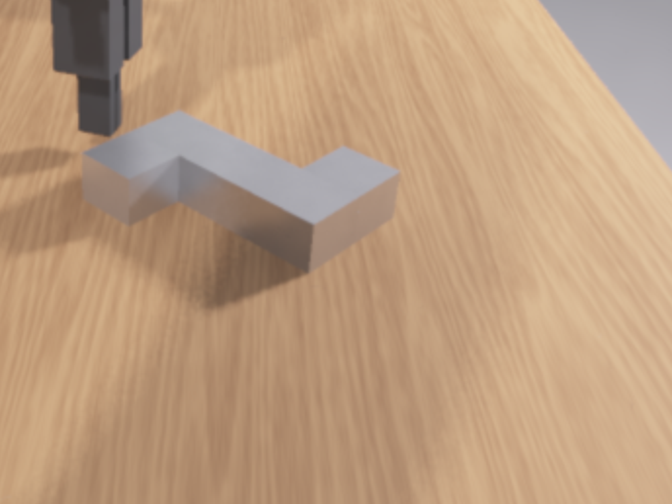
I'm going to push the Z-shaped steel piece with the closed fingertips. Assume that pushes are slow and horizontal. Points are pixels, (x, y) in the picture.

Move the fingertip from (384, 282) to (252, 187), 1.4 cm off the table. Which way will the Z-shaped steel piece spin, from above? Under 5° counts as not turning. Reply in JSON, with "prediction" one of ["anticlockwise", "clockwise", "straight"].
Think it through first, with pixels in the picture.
In the picture, it goes mostly left.
The center of mass is at (238, 185). Projected to the push's height, it's at (239, 176).
The push's line passes through the center of mass.
Pushing left, through the center of mass, slides it with almost no turn.
Answer: {"prediction": "straight"}
